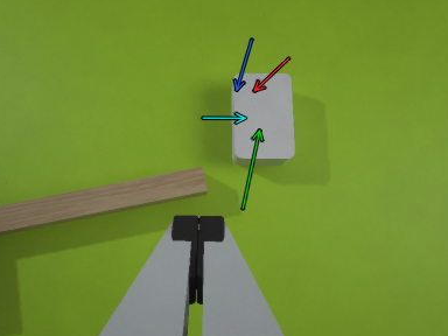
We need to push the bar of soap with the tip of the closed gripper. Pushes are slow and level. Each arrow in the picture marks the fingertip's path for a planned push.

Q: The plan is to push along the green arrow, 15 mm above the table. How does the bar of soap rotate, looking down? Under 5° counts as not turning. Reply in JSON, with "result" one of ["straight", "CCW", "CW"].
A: {"result": "straight"}
